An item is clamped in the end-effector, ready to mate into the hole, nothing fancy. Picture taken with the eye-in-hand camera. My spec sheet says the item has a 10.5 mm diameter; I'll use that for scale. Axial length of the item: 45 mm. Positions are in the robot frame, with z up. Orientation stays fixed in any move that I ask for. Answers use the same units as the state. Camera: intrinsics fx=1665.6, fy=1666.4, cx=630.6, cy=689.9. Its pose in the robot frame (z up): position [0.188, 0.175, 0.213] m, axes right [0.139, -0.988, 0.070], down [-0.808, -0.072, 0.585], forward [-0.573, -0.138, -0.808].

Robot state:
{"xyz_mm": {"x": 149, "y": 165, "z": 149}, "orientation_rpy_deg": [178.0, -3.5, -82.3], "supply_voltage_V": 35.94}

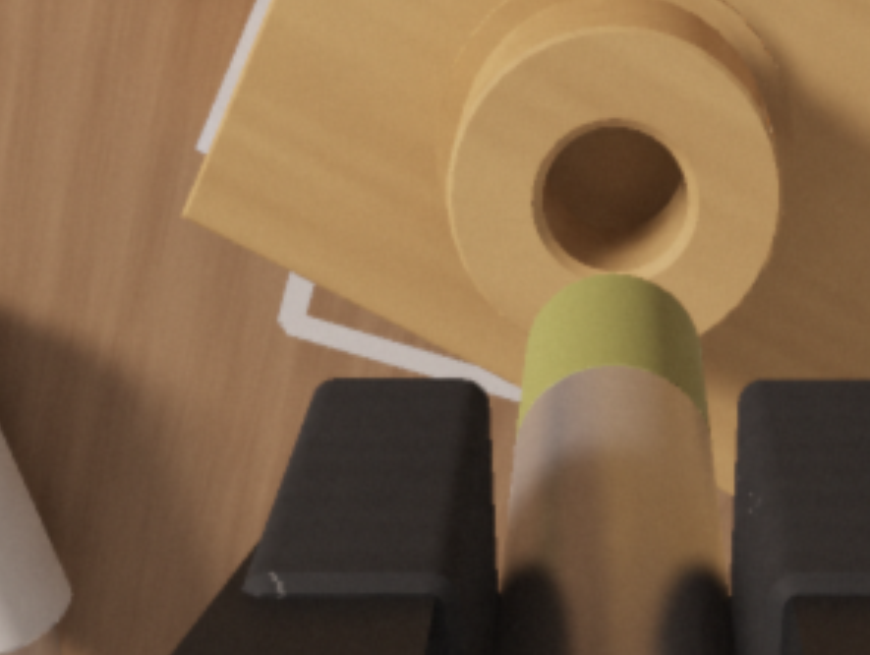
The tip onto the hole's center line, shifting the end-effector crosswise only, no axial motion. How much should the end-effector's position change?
{"x": -3, "y": 0, "z": 0}

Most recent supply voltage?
35.94 V

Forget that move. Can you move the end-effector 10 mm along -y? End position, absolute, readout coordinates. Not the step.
{"x": 149, "y": 155, "z": 149}
